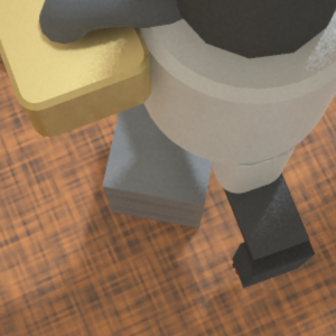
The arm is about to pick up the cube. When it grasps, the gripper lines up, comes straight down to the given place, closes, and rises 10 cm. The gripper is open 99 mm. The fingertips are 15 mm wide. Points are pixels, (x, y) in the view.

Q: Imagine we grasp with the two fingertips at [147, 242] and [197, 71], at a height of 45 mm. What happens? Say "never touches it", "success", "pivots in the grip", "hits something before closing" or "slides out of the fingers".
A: success
